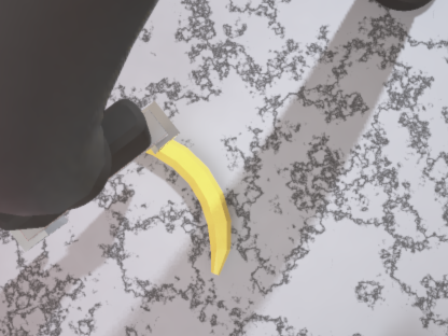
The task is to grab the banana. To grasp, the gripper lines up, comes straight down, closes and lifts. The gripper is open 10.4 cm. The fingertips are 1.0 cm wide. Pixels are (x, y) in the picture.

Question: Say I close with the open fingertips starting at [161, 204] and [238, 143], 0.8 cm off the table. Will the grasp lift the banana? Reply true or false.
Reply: true
